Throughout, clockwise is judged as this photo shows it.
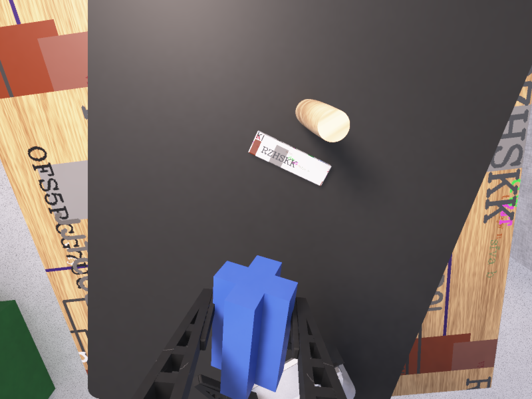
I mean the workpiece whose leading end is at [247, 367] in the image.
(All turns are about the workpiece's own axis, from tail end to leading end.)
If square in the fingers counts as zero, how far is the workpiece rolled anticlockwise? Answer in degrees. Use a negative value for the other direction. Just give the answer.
-19
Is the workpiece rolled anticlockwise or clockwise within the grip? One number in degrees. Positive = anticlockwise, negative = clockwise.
-19
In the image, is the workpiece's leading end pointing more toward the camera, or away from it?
away
